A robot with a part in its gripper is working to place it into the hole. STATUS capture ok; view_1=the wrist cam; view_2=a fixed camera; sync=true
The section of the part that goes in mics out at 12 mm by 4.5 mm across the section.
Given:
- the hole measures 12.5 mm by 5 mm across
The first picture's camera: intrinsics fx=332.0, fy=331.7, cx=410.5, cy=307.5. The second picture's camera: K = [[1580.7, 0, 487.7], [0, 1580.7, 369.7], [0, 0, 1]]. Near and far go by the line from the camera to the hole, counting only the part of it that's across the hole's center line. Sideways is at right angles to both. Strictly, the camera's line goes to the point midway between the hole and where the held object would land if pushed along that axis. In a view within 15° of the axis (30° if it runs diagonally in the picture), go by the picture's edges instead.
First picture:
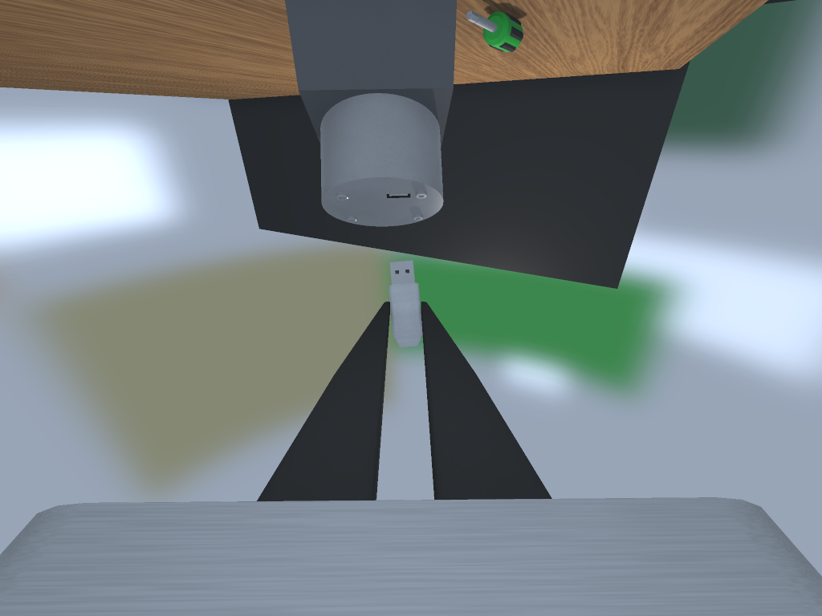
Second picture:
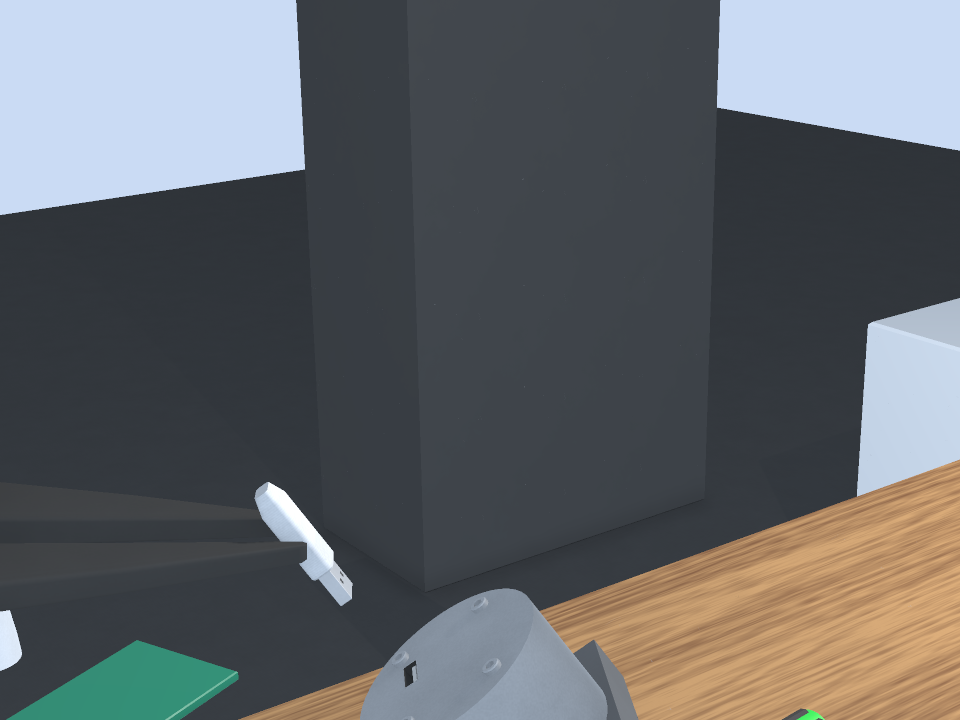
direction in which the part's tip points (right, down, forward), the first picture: [-0.09, -0.99, 0.09]
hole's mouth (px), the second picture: [410, 673]
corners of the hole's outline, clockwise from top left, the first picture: [386, 194], [410, 193], [410, 197], [386, 198]
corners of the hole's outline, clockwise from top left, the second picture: [403, 668], [415, 660], [418, 679], [405, 688]
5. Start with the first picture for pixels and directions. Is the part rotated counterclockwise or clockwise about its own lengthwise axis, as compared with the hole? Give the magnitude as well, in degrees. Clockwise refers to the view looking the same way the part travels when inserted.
counterclockwise, 0.8 degrees
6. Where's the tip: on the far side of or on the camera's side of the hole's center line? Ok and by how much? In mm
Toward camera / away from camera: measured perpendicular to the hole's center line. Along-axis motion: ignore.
far side, 1 mm
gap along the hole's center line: 35 mm
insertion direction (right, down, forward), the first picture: [-0.04, -0.99, 0.09]
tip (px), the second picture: [346, 594]
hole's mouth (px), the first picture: [398, 195]
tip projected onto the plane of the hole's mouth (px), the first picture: [398, 196]
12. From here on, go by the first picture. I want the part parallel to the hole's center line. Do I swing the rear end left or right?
left
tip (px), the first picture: [401, 261]
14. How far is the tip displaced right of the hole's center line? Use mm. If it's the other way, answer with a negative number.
0
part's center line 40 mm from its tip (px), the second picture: [268, 499]
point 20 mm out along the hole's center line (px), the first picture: [400, 233]
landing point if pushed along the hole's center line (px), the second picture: [412, 672]
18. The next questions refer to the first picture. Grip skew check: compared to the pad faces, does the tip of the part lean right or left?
left
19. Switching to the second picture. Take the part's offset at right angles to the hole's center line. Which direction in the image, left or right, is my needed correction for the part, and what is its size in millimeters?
Left, 1 mm
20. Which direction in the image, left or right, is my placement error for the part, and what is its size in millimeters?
Right, 1 mm
